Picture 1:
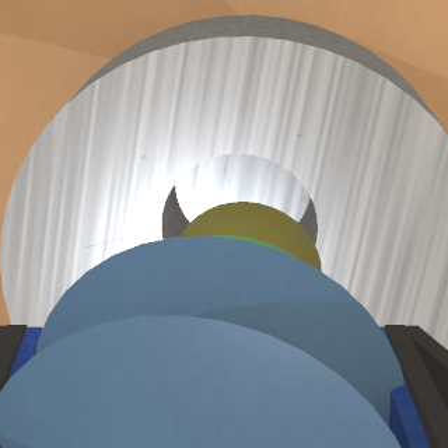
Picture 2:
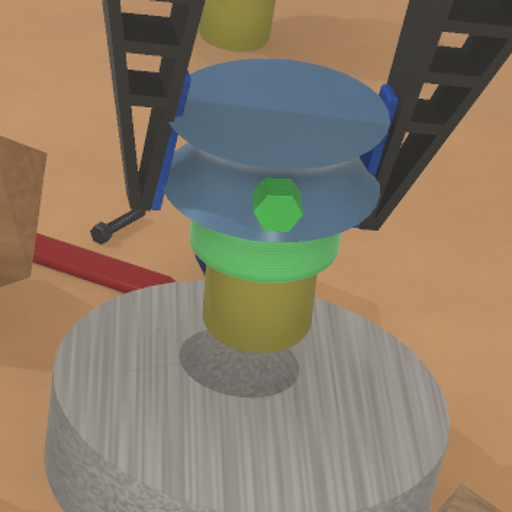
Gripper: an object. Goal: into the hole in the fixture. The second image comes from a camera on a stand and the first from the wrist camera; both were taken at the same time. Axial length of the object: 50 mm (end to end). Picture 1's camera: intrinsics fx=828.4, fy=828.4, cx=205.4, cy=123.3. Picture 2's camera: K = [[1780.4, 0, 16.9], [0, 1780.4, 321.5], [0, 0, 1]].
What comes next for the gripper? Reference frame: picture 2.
Swing the object's back end 4 deg right and 3 deg to the far side, pivoting on its tip. Move the object 2 mm left. Then push it straight in.
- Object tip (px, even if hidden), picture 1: (247, 267)
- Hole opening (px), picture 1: (239, 228)
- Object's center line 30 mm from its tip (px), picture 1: (219, 387)
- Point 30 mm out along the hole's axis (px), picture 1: (230, 320)
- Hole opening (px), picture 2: (239, 361)
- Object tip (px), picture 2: (256, 322)
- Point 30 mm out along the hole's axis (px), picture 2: (260, 240)
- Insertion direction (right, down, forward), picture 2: [-0.08, 0.83, 0.56]
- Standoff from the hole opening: 11 mm
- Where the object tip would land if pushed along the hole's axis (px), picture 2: (248, 365)
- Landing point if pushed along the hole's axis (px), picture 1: (249, 236)
